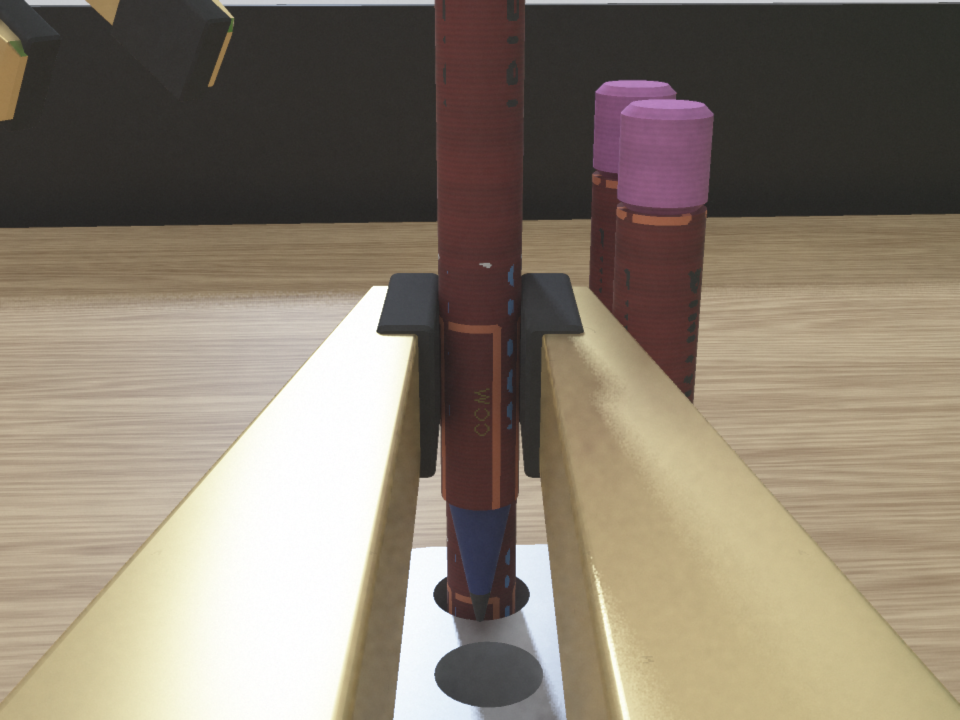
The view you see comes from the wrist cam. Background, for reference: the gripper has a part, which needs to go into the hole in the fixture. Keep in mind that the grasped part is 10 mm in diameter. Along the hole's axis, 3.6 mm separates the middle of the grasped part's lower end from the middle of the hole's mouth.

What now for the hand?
Move the part 6.8 mm nearer to the camera. Then guide it straight in.
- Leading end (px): (480, 619)
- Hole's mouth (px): (488, 673)
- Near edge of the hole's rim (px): (488, 707)
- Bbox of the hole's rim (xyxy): [434, 641, 543, 707]
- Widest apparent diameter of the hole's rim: 109 px
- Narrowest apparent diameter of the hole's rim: 65 px
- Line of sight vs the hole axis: 54.4°
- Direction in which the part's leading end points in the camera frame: [0.00, 0.94, 0.34]
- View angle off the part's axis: 57.0°
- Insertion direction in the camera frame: [0.00, 0.94, 0.34]
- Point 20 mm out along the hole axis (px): (489, 535)
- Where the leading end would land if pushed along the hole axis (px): (480, 642)
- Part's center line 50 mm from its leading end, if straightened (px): (480, 256)
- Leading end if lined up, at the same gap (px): (488, 649)
